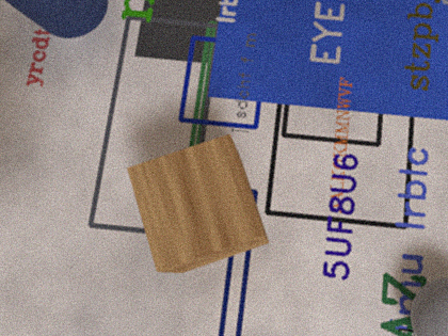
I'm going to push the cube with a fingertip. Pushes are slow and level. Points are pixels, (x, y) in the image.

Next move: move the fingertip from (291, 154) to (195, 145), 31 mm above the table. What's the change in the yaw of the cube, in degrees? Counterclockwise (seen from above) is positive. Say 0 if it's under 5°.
36

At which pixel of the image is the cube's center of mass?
(204, 208)

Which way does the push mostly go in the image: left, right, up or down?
left
